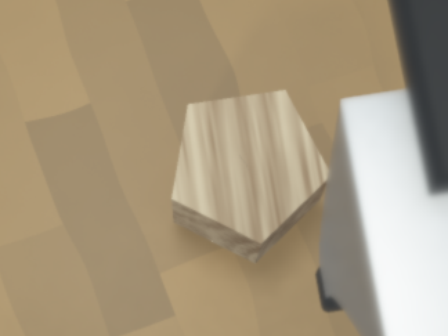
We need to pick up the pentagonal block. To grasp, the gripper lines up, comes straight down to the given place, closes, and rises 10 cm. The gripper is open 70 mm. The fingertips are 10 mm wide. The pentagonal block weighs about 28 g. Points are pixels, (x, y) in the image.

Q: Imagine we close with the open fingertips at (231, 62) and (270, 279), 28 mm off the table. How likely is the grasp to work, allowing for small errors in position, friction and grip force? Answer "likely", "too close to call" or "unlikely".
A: too close to call
